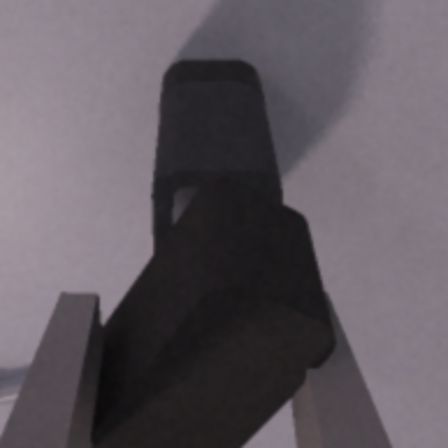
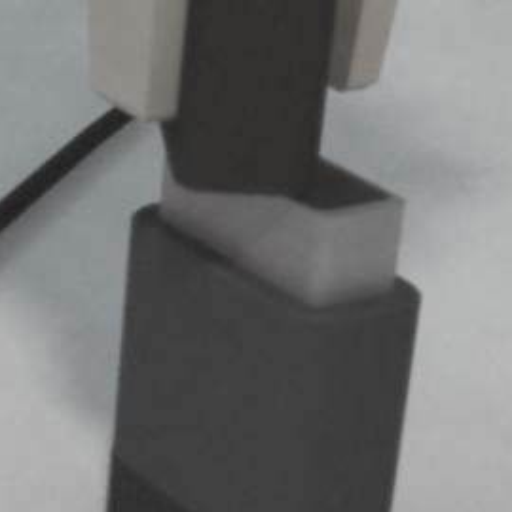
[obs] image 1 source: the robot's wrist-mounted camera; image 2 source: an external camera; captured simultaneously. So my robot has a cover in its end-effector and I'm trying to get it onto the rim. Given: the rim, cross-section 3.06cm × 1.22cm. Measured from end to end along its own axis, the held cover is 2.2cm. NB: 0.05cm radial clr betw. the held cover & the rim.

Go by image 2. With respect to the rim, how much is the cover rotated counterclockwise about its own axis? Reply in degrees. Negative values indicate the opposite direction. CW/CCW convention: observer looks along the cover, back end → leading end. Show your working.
Across its leading end, its midline runs from (161, 138) to (298, 145)
Matched to the rim, that would run from (174, 150) to (284, 132)
So it's rolled about 31° clockwise
So: -31
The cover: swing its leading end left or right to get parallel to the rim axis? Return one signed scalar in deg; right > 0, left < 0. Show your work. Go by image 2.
Leading end at (230, 141)
10 mm back along its center line: (238, 56)
If it were straight, that would be at (238, 56)
The difference has a component of 0.0 px left
At about 8.97 px/mm, that's 0.0 / 8.97 = 0.0 mm
Its back end leans asin(0.0 / 10) = 0° that way
So: 0
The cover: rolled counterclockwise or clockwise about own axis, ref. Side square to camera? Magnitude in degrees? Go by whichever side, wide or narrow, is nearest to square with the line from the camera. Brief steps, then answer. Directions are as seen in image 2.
Across its leading end, its midline runs from (161, 138) to (298, 145)
Square to the camera, that would run from (161, 134) to (299, 148)
So it's rolled about 8° counterclockwise
So: 8° counterclockwise
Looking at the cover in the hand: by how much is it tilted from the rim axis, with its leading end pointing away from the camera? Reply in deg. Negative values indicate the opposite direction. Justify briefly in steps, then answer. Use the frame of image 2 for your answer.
If it were straight, the cover would be seen about 71° from end-on
It's seen about 71° from end-on
Its back end leans 71 - 71 = 0°
So: 0
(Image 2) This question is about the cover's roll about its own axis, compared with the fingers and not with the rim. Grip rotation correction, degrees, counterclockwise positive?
+31°
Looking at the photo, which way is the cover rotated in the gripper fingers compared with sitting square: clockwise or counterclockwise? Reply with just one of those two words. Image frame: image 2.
clockwise
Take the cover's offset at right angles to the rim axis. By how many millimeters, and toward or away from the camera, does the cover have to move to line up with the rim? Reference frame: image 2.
2.9 mm toward the camera.
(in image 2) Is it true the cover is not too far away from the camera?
No
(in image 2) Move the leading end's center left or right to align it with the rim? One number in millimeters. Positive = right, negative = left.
6.2
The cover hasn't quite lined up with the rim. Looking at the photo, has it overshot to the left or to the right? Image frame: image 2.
It has overshot to the left.
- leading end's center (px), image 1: (197, 289)
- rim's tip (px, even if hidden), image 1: (218, 319)
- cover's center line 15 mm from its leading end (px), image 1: (197, 368)
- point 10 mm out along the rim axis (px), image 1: (220, 369)
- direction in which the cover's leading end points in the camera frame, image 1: [0.00, -0.32, 0.95]
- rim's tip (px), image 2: (282, 164)
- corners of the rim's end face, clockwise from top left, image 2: (160, 128), (244, 115), (412, 202), (325, 219)
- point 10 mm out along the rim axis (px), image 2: (292, 79)
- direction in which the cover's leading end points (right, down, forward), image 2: [-0.08, 0.89, 0.46]
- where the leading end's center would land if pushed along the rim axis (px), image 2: (229, 150)
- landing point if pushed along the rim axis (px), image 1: (197, 284)
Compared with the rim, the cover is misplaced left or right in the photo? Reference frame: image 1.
Left
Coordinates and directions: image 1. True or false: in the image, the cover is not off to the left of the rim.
False
